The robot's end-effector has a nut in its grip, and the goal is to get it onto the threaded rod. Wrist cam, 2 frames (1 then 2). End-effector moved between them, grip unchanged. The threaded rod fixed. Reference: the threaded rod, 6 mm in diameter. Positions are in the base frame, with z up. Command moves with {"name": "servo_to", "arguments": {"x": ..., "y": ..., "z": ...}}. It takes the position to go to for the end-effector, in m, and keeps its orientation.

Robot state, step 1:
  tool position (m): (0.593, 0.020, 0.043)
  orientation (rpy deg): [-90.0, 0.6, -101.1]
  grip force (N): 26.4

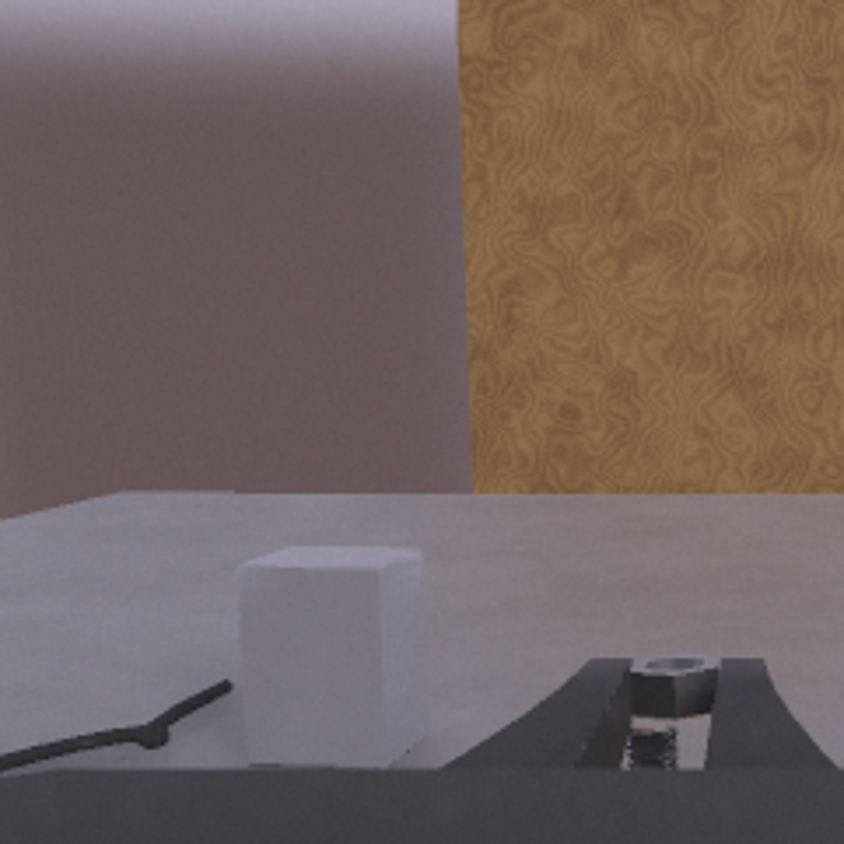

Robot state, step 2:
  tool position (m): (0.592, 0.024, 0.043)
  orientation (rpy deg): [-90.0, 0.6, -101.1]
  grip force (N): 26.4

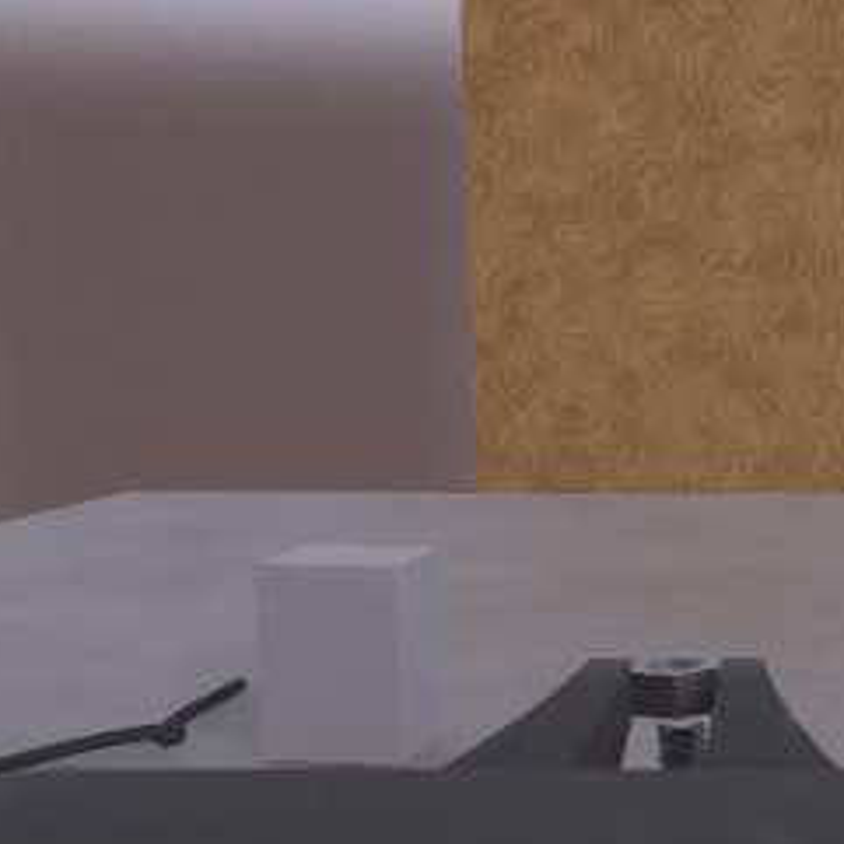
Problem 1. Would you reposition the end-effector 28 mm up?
{"name": "servo_to", "arguments": {"x": 0.592, "y": 0.024, "z": 0.071}}
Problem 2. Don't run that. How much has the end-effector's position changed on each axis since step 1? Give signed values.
(-0.001, 0.004, 0.000)
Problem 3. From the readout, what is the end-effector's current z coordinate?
0.043
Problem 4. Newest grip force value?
26.4 N
